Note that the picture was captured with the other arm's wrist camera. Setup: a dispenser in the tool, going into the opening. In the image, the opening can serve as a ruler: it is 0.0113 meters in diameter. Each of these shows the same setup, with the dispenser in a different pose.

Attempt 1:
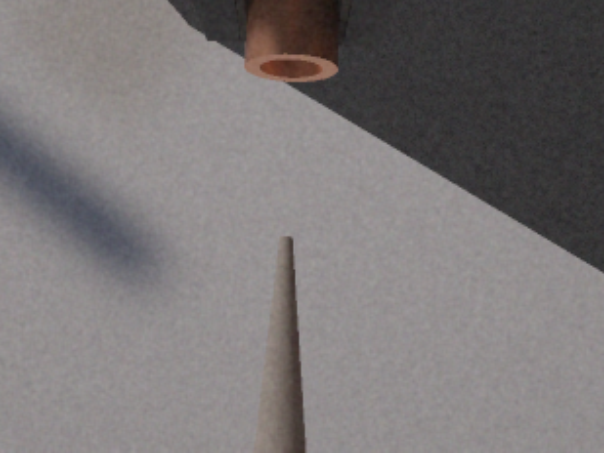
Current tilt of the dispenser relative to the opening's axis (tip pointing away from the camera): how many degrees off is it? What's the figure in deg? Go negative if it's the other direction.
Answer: 0
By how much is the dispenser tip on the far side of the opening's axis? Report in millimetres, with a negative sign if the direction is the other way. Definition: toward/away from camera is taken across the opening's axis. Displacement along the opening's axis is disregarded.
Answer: -0.3
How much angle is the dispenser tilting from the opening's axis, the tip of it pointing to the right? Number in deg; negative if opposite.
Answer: 0
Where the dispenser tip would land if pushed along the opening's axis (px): (291, 68)

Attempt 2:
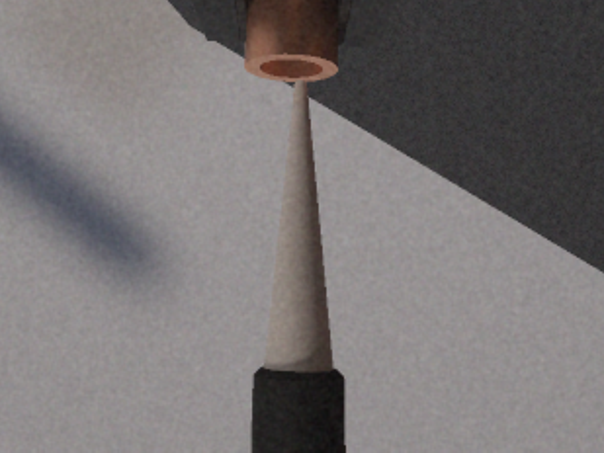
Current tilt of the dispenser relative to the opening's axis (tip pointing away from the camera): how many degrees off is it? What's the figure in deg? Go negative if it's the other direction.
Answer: 0
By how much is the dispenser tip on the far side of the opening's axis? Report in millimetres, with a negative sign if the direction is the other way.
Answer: -1.4
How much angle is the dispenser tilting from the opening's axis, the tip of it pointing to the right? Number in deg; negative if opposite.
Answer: -1
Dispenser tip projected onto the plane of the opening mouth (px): (301, 66)

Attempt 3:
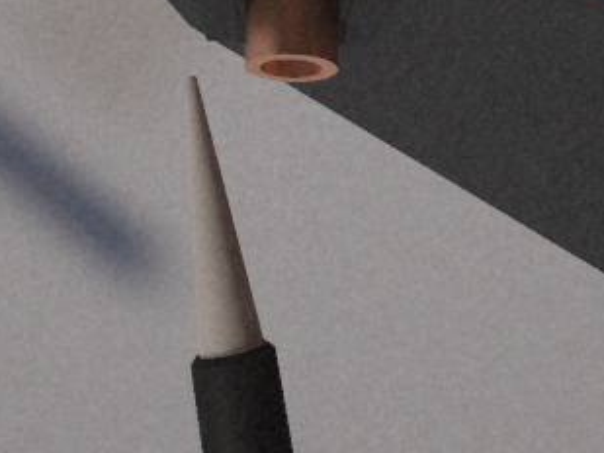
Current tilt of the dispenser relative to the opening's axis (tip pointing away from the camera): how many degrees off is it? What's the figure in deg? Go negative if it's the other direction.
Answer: -5
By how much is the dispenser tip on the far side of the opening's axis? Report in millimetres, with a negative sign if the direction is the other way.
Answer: 1.2
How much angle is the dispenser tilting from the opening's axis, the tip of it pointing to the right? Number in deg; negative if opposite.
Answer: -13
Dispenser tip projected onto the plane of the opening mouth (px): (191, 65)

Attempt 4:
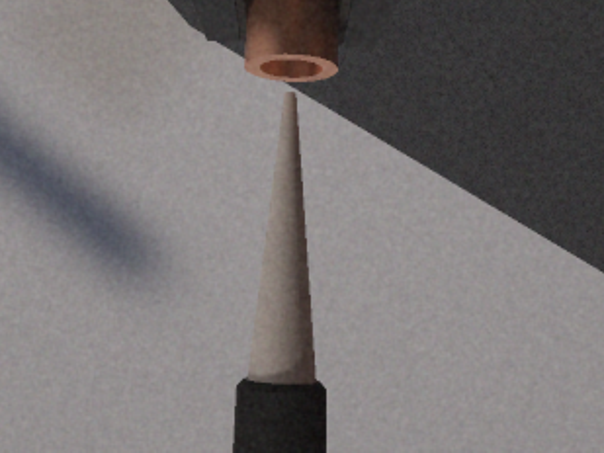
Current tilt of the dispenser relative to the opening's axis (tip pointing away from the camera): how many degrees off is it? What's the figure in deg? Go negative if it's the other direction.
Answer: 0
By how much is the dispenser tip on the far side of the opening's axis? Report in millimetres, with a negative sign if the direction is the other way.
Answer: 0.0
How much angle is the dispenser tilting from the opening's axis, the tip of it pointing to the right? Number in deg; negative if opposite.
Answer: 0
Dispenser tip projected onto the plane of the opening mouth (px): (291, 68)

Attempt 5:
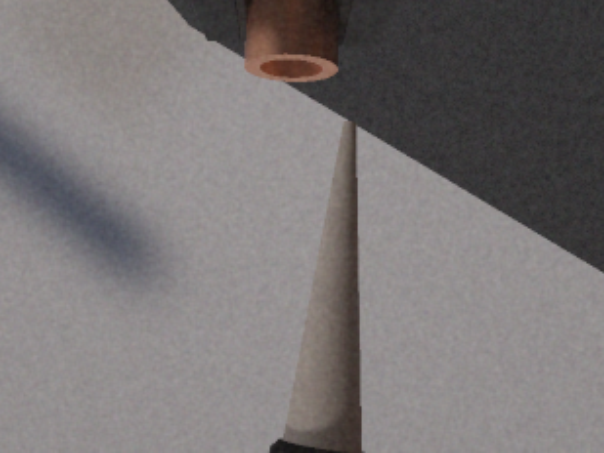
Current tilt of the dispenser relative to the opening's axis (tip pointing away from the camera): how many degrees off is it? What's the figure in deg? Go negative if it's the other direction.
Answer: 5
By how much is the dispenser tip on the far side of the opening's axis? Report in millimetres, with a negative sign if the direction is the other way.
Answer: -7.7
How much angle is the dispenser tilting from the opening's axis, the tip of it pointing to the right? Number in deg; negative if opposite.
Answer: 5
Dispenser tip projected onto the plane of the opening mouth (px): (349, 56)

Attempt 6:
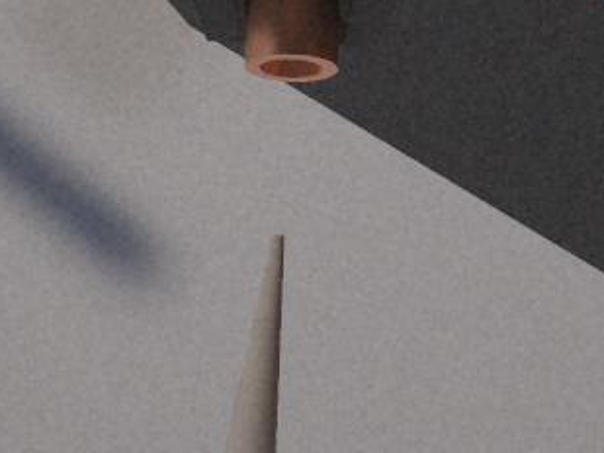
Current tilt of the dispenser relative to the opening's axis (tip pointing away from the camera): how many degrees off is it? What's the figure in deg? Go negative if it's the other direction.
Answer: -7
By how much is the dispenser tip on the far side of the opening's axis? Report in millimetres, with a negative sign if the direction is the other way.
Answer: 7.7
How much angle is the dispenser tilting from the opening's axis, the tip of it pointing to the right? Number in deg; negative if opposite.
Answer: 6
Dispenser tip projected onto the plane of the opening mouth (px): (283, 80)
